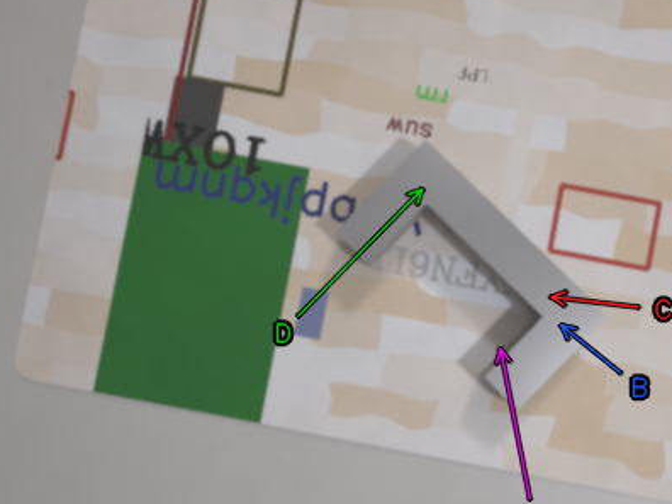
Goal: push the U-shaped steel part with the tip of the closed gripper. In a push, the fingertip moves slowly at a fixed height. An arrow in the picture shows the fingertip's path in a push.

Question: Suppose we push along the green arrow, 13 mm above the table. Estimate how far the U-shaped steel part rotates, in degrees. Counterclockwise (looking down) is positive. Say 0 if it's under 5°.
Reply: -30
